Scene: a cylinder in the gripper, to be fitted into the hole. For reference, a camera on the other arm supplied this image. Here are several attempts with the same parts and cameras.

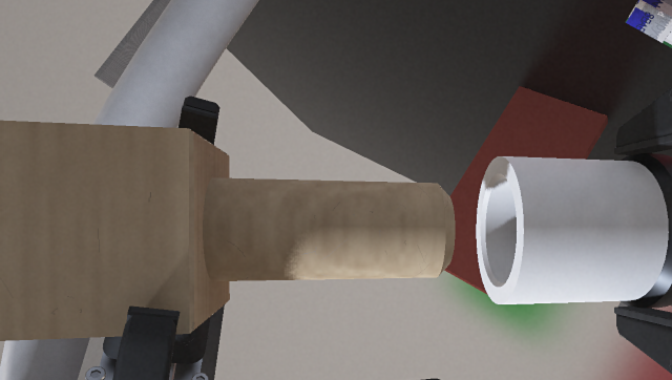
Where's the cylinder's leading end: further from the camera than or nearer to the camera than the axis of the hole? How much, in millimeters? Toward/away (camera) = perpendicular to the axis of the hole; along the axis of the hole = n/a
0 mm
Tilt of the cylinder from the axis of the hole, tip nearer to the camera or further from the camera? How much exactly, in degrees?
0°

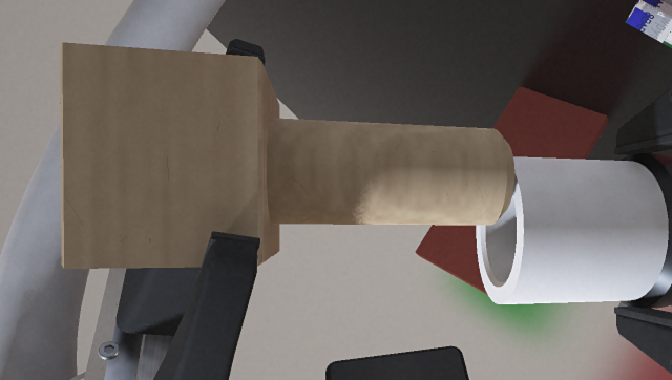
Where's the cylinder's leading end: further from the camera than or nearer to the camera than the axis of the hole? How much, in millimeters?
nearer, 3 mm
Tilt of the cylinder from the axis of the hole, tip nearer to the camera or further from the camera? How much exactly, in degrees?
0°

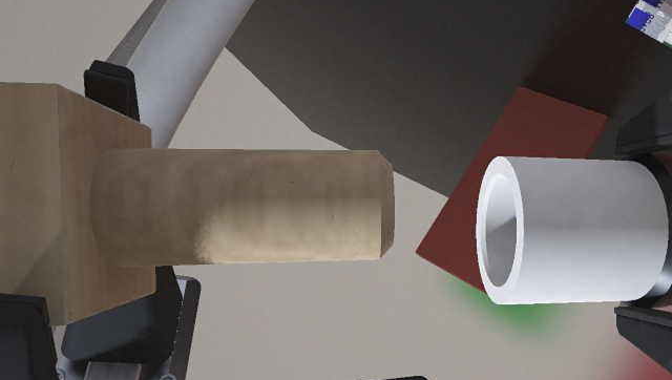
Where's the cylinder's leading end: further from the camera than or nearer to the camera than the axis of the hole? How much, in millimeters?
nearer, 10 mm
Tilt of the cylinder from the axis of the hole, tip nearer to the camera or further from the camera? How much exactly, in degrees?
nearer, 3°

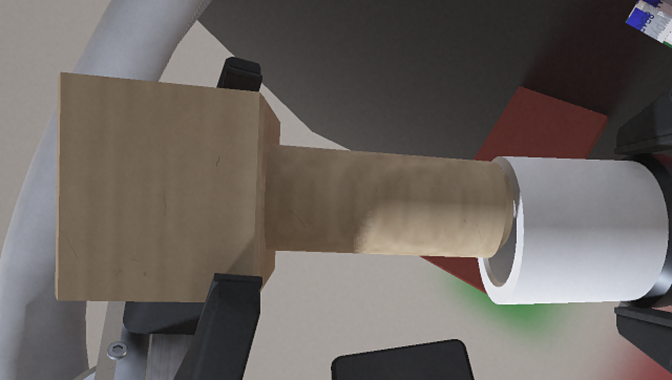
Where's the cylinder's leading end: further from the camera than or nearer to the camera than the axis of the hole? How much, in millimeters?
nearer, 4 mm
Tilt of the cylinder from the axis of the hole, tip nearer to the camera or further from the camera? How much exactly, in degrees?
0°
